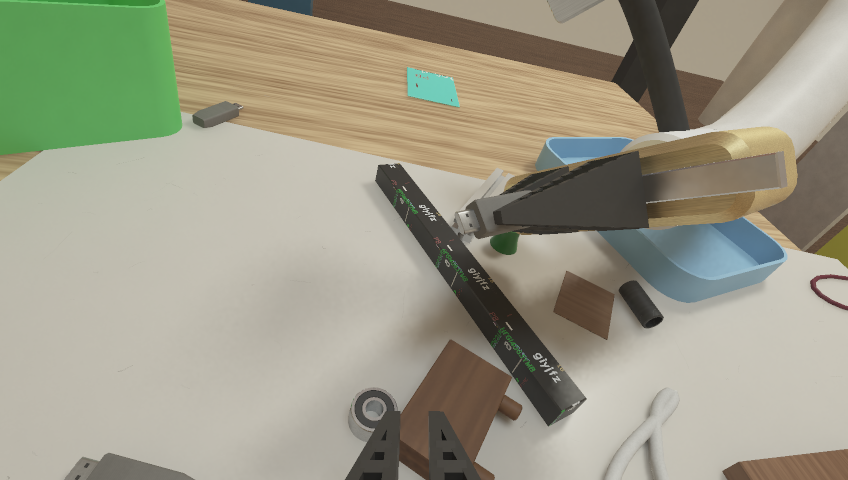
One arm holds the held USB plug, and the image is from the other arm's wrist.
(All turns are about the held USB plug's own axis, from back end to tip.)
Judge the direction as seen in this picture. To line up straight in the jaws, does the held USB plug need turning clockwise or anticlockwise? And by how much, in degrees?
clockwise, 18°
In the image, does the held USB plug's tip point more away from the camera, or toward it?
toward
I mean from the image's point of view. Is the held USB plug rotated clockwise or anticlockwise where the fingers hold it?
anticlockwise
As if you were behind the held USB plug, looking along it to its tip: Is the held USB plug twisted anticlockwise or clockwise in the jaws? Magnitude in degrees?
clockwise, 18°
